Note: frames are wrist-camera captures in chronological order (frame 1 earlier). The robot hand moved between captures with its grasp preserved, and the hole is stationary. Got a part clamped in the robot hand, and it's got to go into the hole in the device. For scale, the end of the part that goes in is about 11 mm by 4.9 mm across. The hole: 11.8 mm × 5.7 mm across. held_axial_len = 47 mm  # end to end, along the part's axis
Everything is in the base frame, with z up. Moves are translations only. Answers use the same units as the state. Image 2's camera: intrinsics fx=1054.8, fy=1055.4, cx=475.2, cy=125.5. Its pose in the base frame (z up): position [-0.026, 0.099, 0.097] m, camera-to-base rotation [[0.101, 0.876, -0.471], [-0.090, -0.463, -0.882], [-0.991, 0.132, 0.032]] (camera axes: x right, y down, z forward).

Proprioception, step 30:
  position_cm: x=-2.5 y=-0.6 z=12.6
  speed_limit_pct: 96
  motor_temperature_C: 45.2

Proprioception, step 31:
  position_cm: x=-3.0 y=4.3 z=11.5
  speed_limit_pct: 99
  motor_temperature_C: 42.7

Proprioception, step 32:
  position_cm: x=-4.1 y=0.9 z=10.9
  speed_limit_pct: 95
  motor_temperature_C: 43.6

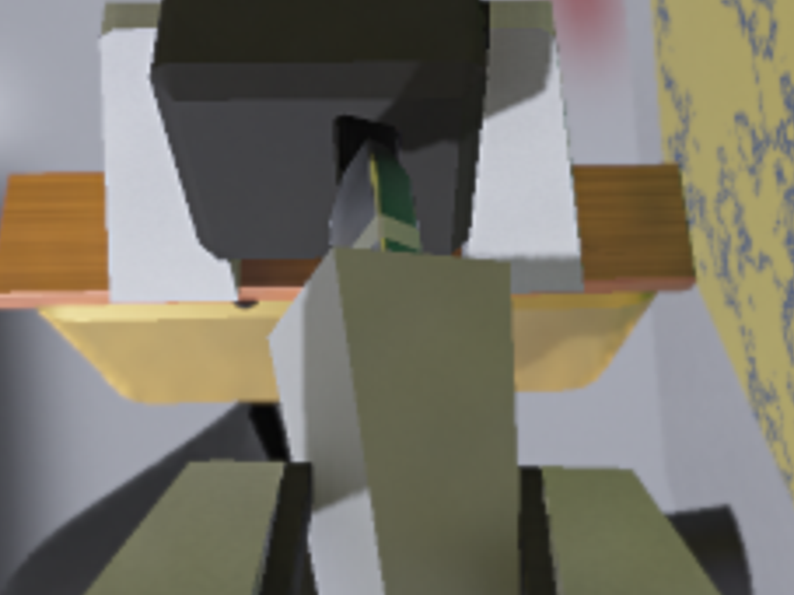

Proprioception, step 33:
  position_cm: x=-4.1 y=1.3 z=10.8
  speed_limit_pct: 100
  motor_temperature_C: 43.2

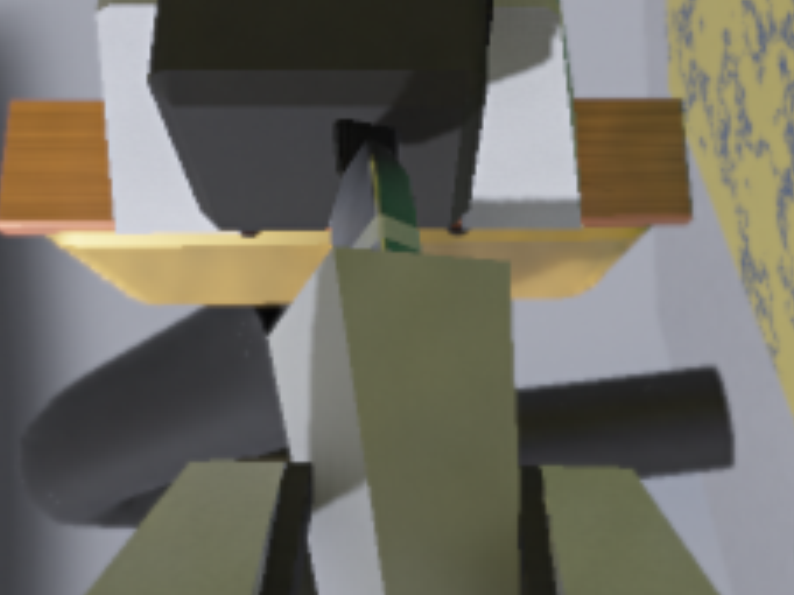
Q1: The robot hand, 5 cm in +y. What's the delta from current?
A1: x=0.0 y=5.0 z=0.0
